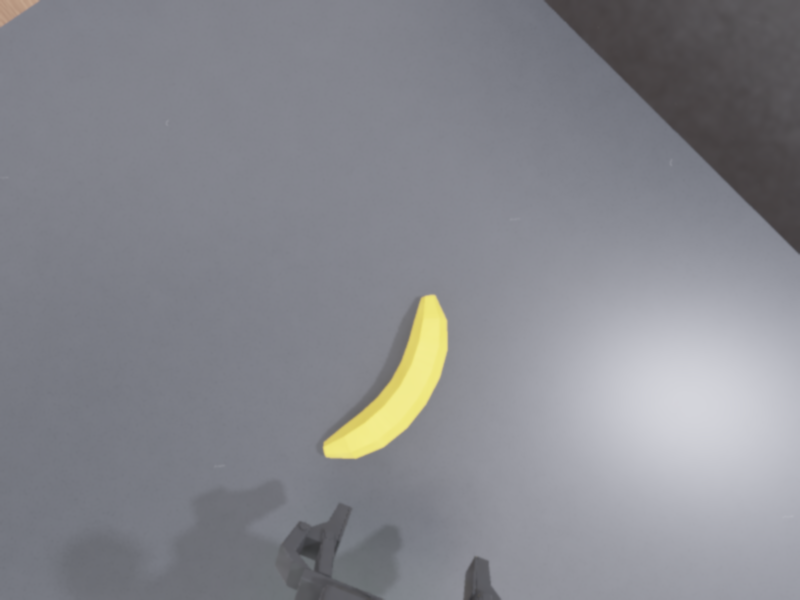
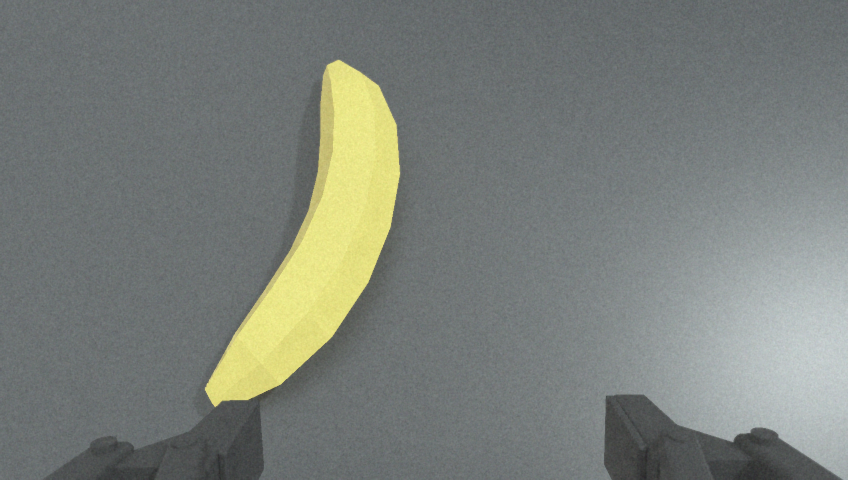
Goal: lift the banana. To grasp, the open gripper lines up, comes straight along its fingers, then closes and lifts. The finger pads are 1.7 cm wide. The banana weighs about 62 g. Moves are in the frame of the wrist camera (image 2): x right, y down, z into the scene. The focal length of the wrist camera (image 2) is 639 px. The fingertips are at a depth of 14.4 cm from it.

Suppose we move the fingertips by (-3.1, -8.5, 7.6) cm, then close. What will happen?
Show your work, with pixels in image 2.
Open fingertips: (229, 120) and (452, 115)
Their height above the table: 3.3 cm
Way in: clear.
Between the pads: nothing. They close 0.3 cm short of it.
Answer: The fingers miss it, and close on air.

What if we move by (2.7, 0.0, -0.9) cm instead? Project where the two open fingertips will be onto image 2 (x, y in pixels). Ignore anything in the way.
(377, 447) and (744, 443)

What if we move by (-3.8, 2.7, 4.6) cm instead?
(172, 477) and (430, 474)

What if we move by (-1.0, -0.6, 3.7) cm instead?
(261, 373) and (532, 369)

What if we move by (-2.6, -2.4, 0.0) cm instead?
(148, 329) and (489, 323)
